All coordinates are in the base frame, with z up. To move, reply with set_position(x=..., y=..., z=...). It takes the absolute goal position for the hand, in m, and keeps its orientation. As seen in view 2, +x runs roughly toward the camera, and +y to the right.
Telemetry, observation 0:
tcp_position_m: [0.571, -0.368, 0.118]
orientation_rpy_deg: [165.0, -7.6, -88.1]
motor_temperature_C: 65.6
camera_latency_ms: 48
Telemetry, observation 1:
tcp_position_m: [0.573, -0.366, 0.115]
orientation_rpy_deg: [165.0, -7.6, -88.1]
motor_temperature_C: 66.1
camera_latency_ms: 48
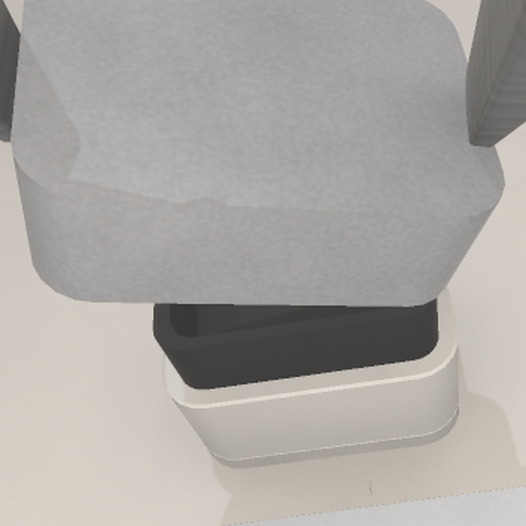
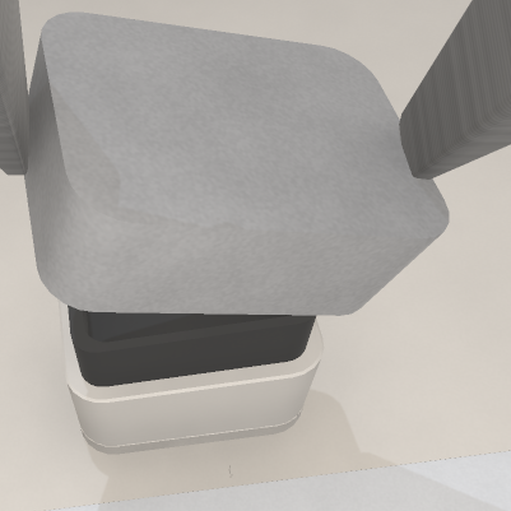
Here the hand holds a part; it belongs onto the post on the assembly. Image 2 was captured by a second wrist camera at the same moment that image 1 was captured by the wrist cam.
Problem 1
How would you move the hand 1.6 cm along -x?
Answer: set_position(x=0.557, y=-0.366, z=0.115)
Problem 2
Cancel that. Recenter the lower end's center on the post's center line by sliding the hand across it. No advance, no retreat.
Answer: set_position(x=0.560, y=-0.367, z=0.115)
